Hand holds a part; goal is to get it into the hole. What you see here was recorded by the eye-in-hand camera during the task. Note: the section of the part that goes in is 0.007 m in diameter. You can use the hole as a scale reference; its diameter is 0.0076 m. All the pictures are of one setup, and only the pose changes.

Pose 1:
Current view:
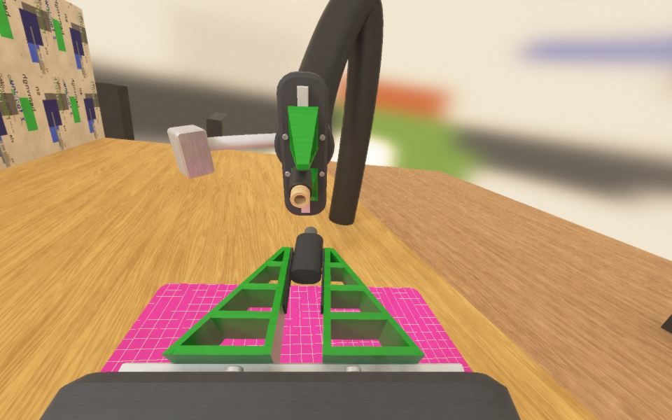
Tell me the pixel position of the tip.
(310, 231)

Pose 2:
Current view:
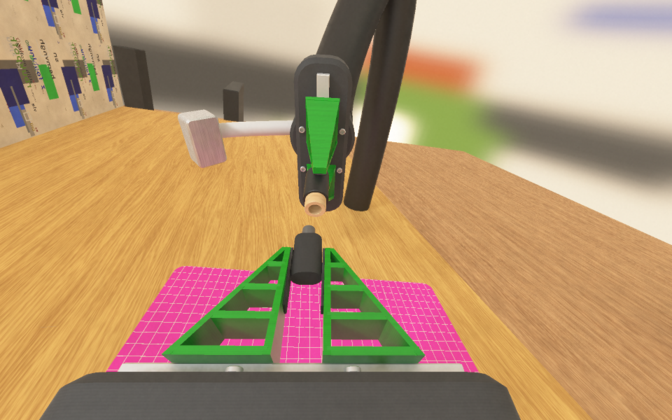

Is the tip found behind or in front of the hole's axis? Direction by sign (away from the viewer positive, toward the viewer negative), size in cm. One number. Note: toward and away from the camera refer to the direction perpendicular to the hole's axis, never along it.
0.12

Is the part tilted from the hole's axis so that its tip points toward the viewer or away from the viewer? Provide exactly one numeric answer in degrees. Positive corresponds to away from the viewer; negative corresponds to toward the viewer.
1

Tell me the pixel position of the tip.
(308, 229)

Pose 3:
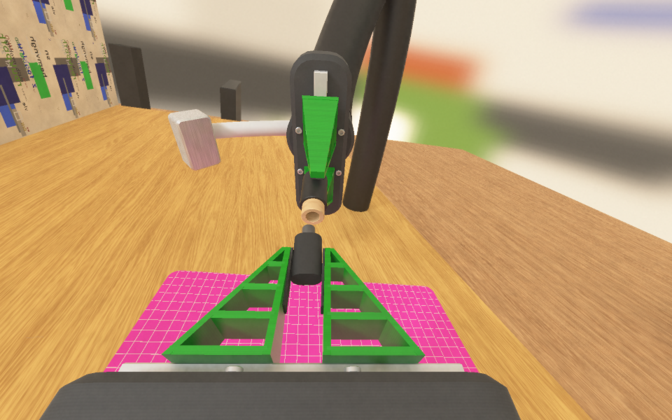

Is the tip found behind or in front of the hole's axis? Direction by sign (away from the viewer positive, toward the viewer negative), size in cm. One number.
0.38

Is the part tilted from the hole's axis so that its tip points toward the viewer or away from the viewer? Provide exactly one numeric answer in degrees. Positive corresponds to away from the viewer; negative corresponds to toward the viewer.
-1

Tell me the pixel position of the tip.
(308, 228)

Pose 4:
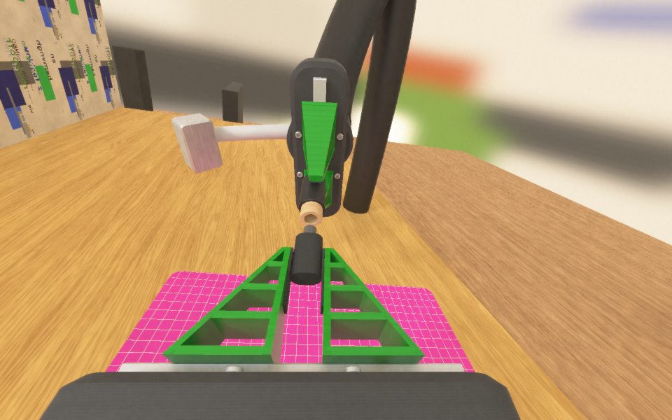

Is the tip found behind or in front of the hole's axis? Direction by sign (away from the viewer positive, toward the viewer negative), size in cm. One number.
0.00

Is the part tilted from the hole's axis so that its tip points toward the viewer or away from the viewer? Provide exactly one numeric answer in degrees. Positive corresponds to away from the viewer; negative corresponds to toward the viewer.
0

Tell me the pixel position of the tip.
(310, 229)
